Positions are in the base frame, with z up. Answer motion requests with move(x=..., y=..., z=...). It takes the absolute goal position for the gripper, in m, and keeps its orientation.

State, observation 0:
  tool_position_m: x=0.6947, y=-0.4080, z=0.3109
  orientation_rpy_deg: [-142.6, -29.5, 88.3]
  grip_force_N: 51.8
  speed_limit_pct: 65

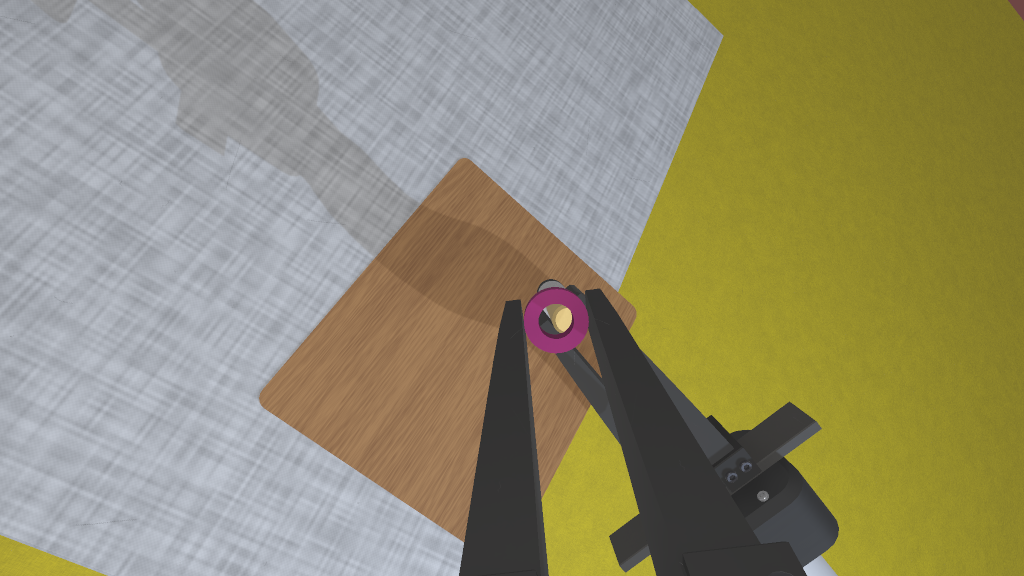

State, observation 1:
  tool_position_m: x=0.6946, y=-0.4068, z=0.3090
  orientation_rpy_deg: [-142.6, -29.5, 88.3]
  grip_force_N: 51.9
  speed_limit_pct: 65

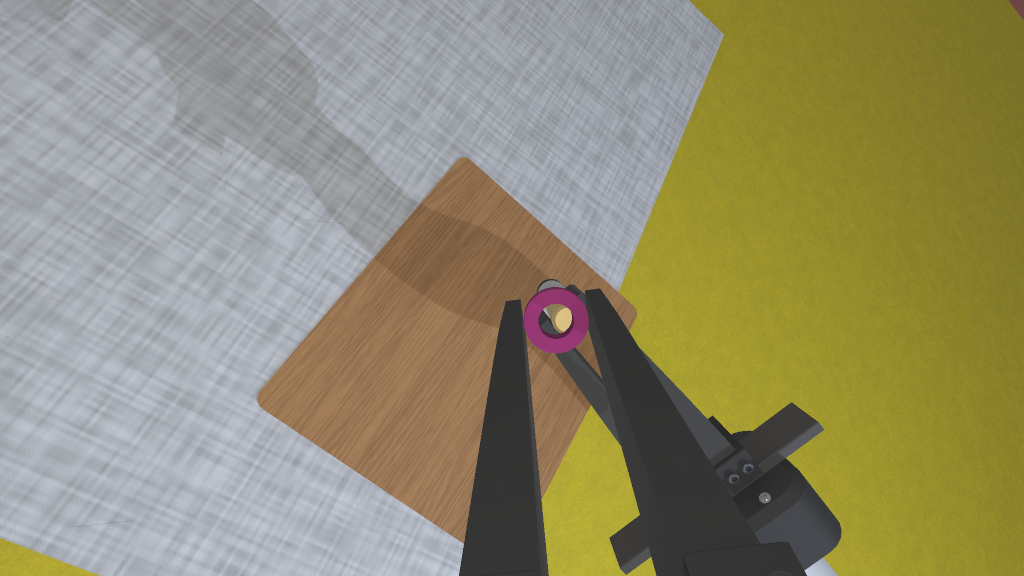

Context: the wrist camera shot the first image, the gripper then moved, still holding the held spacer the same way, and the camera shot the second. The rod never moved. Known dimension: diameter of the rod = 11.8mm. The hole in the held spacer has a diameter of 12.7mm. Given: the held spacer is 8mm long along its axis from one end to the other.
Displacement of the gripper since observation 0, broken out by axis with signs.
x=-0.0001, y=0.0012, z=-0.0019
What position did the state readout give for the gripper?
x=0.6946, y=-0.4068, z=0.3090
